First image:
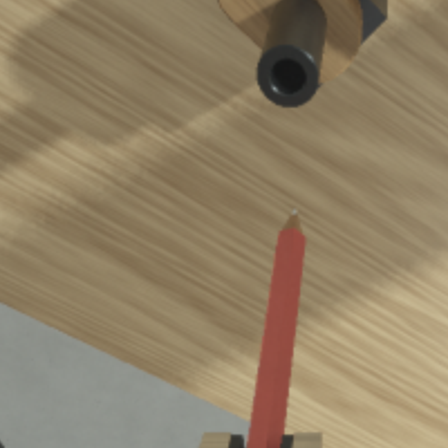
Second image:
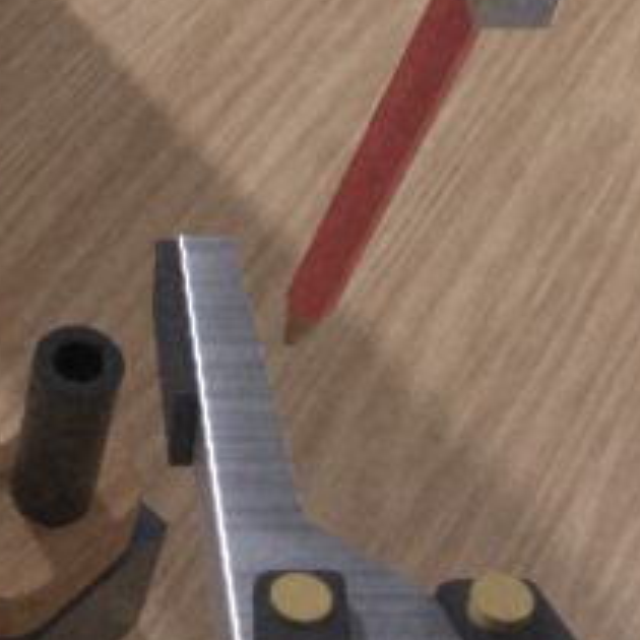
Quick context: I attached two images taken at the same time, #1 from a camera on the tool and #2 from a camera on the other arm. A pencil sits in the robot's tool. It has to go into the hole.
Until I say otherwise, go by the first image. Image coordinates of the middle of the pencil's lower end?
(295, 210)
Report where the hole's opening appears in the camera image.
(287, 77)
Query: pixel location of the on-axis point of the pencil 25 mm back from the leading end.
(287, 271)
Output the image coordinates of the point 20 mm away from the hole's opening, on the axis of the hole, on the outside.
(279, 112)
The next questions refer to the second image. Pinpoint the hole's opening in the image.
(79, 360)
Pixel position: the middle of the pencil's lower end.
(283, 353)
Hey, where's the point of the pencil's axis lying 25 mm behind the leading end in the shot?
(335, 251)
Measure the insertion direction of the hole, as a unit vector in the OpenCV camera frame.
[-0.09, 0.66, 0.75]
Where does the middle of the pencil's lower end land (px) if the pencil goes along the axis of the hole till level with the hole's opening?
(277, 369)
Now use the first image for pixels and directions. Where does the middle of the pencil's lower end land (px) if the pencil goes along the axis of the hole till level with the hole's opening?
(296, 202)
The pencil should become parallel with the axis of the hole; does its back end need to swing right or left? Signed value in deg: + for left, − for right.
1
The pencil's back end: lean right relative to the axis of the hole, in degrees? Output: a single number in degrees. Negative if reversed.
1
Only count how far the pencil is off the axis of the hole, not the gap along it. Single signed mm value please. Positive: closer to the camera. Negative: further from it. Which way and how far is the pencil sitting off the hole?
-31.0
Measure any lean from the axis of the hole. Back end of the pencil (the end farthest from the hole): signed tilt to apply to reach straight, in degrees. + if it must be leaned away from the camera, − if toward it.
-5°
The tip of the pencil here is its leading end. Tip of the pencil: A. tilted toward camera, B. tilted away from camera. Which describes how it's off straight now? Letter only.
A
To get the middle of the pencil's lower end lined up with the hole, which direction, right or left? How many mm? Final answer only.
7.4 mm left
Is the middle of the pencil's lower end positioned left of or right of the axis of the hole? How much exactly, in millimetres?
7.4 mm right
